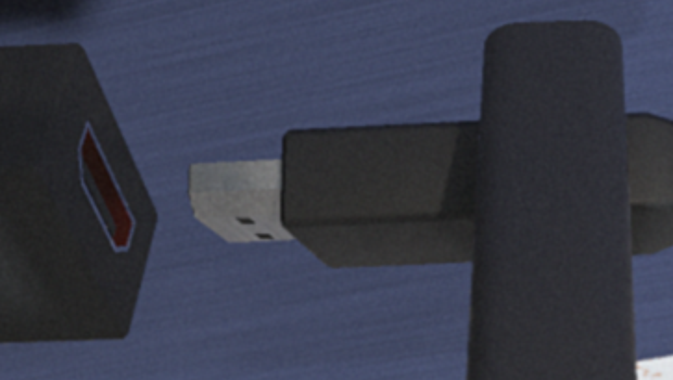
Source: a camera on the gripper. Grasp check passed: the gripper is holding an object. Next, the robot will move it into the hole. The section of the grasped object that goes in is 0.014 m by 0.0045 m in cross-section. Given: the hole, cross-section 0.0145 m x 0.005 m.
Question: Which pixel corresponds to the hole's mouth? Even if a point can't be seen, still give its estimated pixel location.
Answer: [105, 195]
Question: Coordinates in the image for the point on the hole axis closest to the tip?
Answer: [225, 191]
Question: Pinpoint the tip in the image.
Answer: [211, 207]
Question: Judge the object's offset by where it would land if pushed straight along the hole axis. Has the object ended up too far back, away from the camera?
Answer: No
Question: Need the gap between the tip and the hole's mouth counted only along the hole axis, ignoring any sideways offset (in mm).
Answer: 11.9
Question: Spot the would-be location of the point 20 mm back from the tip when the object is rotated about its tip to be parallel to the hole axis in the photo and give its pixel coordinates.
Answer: [421, 199]
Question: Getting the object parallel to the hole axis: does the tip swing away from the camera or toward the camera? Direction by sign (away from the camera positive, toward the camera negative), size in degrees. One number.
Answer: -1
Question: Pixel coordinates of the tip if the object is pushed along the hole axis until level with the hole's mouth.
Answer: [87, 212]
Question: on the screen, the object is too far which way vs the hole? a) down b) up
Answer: a
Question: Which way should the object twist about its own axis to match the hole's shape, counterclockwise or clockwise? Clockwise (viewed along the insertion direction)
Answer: Clockwise
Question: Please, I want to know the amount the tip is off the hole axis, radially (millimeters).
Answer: 4.8
